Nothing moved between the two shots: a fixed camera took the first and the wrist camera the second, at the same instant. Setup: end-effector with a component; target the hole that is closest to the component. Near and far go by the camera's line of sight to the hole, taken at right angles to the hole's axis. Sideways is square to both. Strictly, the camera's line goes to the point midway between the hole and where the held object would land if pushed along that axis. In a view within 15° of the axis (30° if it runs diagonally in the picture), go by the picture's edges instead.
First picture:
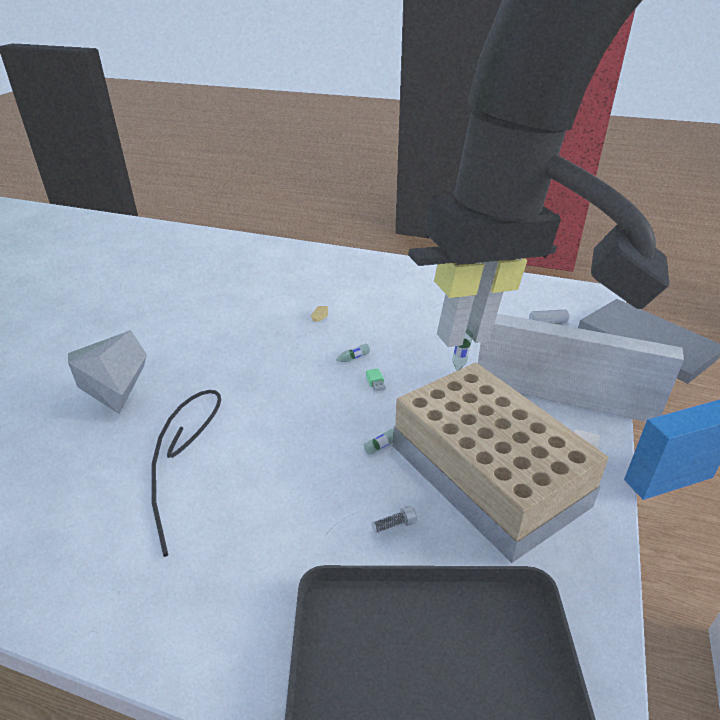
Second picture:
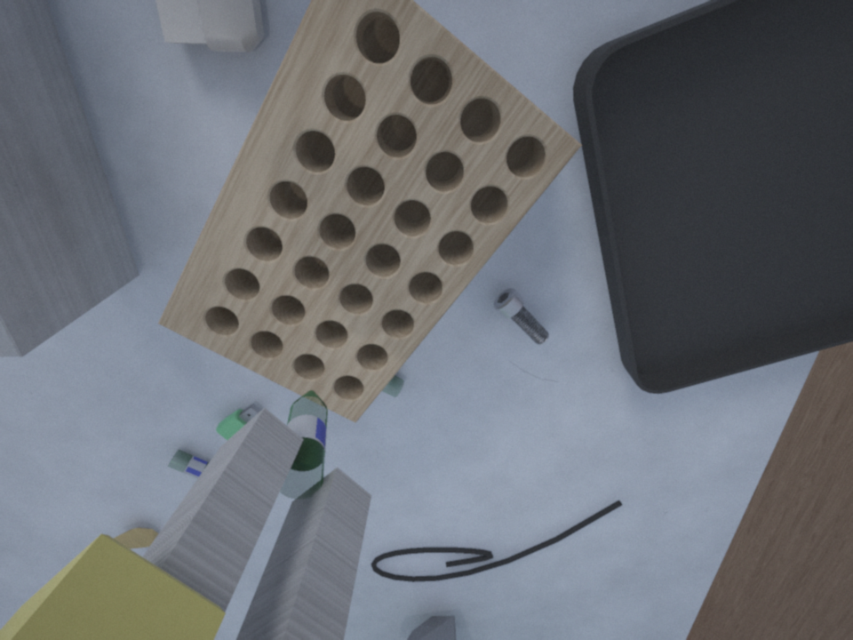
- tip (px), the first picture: (457, 369)
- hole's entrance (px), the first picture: (452, 406)
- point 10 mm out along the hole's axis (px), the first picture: (453, 397)
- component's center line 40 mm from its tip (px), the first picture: (464, 336)
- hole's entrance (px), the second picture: (331, 335)
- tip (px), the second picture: (311, 393)
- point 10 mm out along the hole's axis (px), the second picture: (327, 347)
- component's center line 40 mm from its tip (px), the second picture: (300, 474)
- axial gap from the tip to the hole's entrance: 42 mm
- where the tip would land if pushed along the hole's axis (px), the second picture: (332, 333)
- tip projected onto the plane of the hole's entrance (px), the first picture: (453, 406)

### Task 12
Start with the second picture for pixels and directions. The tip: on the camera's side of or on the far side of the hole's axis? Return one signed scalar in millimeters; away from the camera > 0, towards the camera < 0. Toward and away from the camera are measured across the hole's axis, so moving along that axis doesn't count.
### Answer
-1

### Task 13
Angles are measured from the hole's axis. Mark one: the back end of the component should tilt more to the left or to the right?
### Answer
left

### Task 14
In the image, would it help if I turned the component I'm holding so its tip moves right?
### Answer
Yes

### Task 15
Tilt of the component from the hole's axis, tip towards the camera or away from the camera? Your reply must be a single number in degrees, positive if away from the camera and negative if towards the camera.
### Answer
8

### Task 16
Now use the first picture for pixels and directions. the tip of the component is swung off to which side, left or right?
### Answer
left

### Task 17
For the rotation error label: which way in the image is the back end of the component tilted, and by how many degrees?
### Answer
Right, 4°

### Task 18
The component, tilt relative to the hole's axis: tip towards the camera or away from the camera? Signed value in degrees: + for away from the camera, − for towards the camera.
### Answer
10

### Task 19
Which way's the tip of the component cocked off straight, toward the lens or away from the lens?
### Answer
Away
